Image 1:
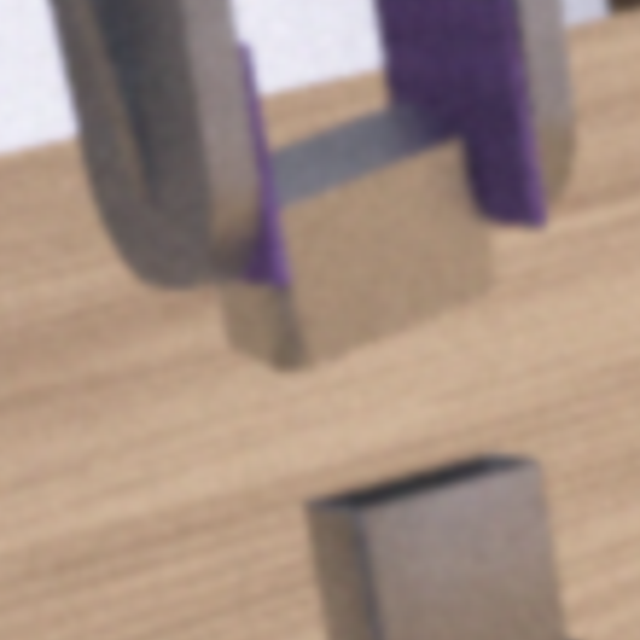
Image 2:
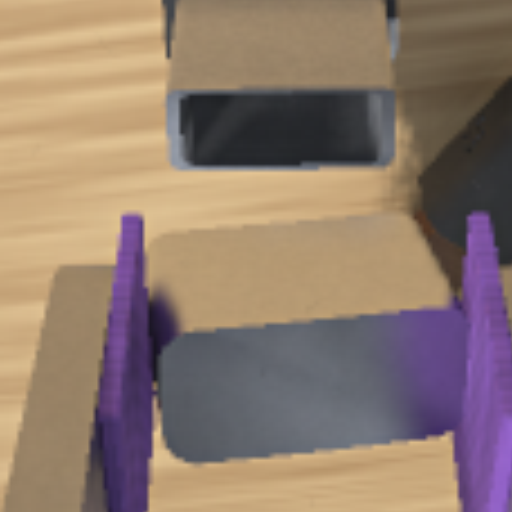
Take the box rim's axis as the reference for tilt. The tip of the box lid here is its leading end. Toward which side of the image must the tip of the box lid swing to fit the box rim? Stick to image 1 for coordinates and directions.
Left
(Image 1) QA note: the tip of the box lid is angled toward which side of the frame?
Right
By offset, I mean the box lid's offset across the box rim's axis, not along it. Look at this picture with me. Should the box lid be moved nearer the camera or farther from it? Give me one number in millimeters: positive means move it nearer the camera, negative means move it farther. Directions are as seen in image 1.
+4.3 mm
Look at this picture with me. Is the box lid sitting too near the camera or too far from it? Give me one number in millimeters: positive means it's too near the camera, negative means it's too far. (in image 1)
-4.3 mm
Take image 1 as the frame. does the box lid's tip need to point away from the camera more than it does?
no
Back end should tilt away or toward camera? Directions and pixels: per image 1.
away
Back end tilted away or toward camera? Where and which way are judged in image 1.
toward
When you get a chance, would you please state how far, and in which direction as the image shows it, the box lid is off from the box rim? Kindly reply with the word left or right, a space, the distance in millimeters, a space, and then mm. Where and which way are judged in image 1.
left 2.8 mm
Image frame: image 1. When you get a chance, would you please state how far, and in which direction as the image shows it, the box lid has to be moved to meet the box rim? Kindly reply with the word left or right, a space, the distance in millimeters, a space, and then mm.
right 2.8 mm
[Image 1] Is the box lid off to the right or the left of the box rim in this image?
The left
